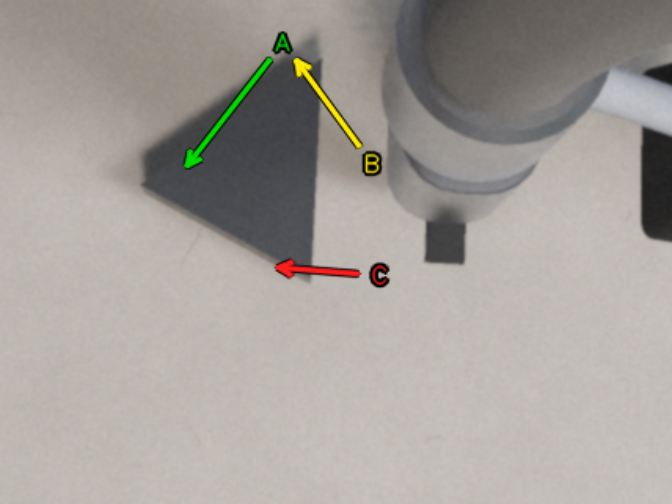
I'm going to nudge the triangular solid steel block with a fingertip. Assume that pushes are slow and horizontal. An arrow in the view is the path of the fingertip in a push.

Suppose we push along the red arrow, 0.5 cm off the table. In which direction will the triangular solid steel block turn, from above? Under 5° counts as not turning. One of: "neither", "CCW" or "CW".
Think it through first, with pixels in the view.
The push goes from [357, 273] to [278, 267].
In the view, it goes mostly left.
The center of mass is at [258, 177].
The push's line passes below the center of mass.
Pushing left, below the center of mass, turns it clockwise.
Answer: CW
